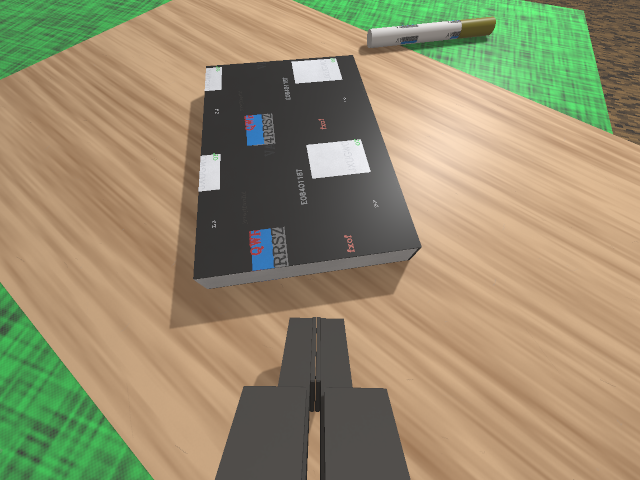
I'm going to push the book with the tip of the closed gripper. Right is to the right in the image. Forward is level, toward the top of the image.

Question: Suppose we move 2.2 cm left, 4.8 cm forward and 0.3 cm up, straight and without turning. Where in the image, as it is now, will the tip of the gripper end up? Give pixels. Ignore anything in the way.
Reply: (279, 244)

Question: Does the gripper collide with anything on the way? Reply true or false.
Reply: true

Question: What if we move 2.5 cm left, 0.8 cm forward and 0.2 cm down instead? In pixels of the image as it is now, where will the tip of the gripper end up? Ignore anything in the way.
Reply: (269, 315)

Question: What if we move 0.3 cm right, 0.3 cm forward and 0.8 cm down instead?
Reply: (321, 325)

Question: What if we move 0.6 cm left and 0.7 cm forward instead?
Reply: (305, 316)

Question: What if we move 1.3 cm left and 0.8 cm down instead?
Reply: (293, 331)
